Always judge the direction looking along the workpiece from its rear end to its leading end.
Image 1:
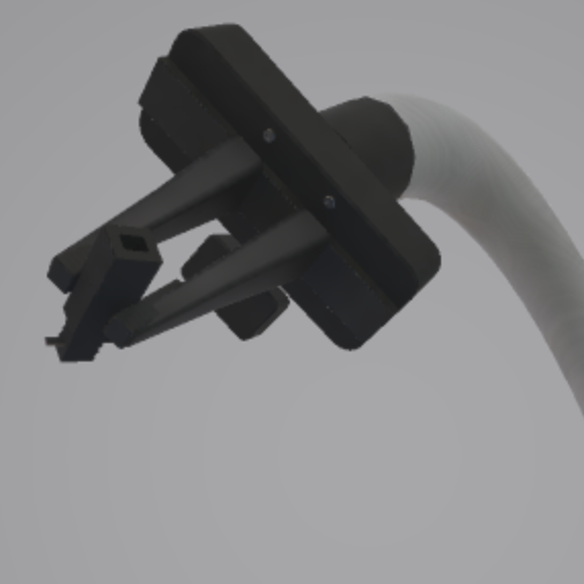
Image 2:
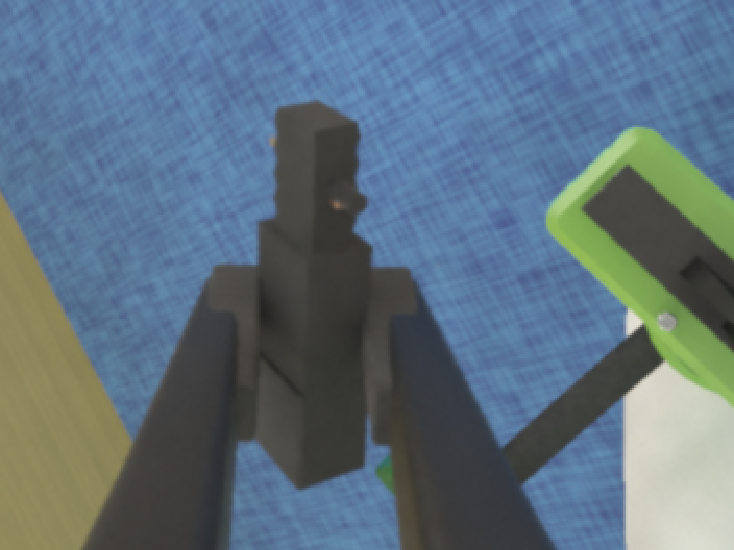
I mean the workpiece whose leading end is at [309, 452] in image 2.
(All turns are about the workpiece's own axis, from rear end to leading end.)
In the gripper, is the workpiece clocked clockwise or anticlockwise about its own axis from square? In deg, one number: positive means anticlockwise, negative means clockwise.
30

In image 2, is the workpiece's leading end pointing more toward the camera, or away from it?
away
